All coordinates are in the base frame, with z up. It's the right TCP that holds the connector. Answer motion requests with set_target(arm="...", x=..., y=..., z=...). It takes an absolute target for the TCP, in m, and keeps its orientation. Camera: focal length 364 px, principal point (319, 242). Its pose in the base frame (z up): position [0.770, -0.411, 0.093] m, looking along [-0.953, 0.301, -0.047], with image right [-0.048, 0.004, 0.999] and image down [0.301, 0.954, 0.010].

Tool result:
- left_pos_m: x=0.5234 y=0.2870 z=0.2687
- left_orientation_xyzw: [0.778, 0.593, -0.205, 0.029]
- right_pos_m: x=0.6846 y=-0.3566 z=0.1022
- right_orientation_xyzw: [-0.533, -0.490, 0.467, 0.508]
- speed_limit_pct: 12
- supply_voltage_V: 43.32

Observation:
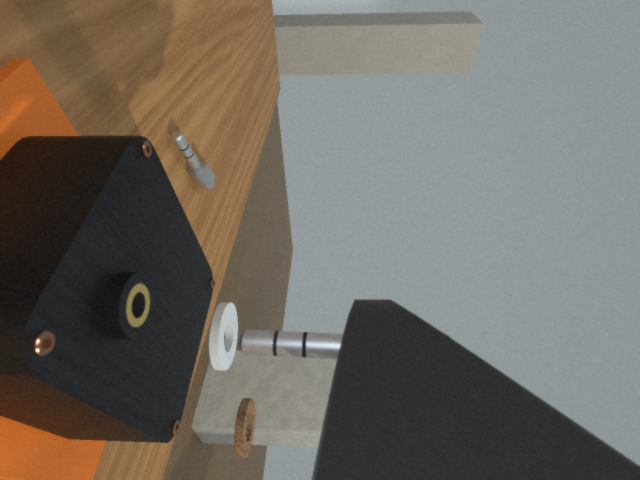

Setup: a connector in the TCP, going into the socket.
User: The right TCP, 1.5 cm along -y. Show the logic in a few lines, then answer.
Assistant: Now at x=0.6846 y=-0.3566 z=0.1022
Move by x=0.0000 y=-0.0150 z=0.0000
x: 0.6846 + 0.0000 = 0.6846
y: -0.3566 - 0.0150 = -0.3716
z: 0.1022 + 0.0000 = 0.1022
=> set_target(arm="right", x=0.6846, y=-0.3716, z=0.1022)
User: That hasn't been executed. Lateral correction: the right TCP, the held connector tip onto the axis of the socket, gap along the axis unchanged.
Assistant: set_target(arm="right", x=0.6836, y=-0.3663, z=0.1022)
